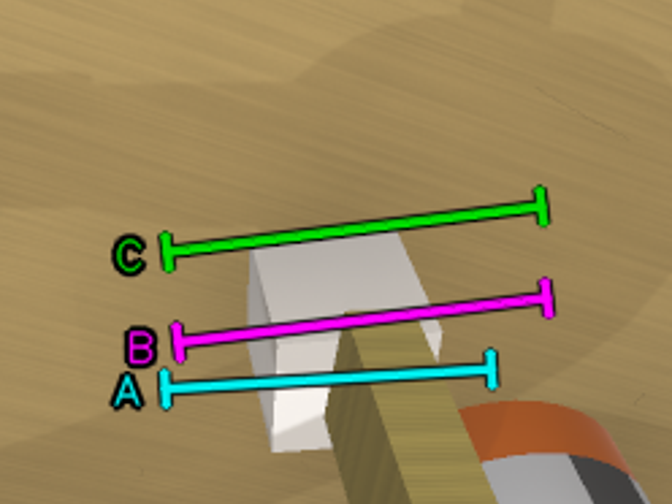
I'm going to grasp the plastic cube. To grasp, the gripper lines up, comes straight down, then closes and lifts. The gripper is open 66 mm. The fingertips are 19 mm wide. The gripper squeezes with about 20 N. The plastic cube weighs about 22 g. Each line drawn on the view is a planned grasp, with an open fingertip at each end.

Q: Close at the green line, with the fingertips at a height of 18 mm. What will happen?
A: The fingers miss it, and close on air.
